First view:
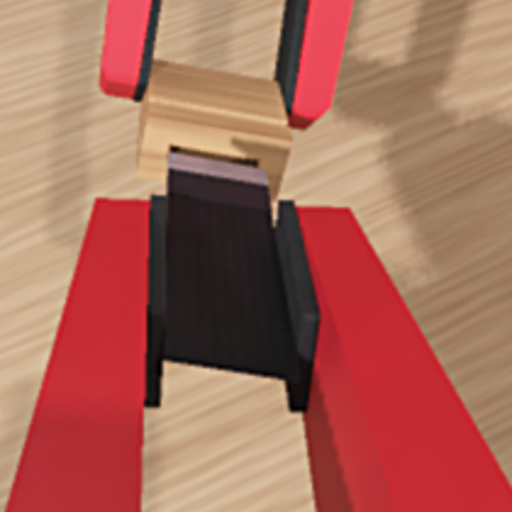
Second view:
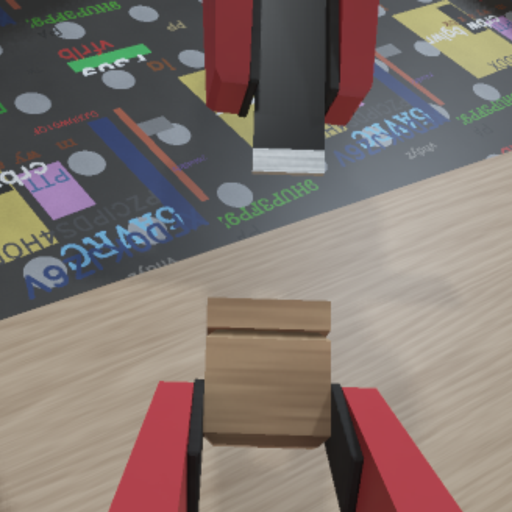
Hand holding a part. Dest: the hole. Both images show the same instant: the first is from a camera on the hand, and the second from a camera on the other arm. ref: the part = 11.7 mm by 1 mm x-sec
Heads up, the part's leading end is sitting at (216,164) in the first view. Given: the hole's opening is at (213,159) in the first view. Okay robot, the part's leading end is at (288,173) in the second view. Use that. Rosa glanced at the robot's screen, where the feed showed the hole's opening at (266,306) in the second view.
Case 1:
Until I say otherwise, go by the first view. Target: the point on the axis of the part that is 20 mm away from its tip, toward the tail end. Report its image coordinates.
(223,252)
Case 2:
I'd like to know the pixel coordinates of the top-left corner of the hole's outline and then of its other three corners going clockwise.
(170,146), (258,161), (255,173), (167,158)
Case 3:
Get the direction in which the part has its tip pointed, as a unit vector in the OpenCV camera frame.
[0.02, -0.49, 0.87]
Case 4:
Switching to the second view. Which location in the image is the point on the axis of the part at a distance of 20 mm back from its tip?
(290,62)
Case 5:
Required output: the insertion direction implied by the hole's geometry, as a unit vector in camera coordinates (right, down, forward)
[-0.03, 0.99, -0.16]
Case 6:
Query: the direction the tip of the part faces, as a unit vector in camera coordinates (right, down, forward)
[-0.04, 0.99, -0.16]
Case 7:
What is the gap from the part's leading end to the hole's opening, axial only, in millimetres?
20.2
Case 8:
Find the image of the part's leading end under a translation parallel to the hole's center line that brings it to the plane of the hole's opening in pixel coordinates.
(286,292)
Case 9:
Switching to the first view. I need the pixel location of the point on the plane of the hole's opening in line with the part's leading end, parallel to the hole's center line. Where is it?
(210,98)
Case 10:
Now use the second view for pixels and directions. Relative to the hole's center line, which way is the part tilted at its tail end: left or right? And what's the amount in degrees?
0.3 degrees right
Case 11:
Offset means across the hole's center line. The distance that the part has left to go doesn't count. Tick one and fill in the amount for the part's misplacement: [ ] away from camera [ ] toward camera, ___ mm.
Toward camera, 8.6 mm
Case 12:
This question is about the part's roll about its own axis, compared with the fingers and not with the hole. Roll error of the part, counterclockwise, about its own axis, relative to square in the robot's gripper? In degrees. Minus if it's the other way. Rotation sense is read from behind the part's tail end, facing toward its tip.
-8.4
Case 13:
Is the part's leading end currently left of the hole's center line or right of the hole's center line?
Right
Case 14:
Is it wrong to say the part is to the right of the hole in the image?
No
